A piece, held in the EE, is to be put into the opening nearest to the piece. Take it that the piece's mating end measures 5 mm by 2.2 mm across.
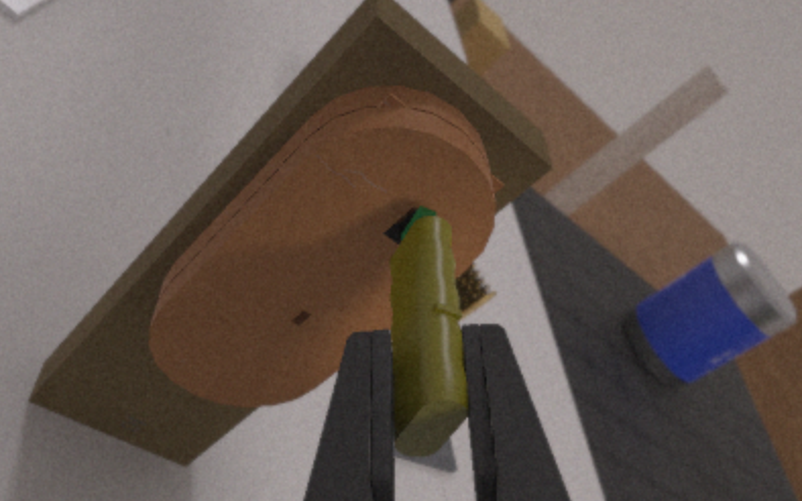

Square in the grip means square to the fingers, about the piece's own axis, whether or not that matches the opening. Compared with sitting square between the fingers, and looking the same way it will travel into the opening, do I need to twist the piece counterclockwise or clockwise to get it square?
counterclockwise

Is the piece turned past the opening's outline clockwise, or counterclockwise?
counterclockwise

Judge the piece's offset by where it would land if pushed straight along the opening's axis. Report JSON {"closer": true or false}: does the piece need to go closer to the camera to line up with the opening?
{"closer": false}

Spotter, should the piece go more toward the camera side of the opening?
No

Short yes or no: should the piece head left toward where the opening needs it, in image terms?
Yes
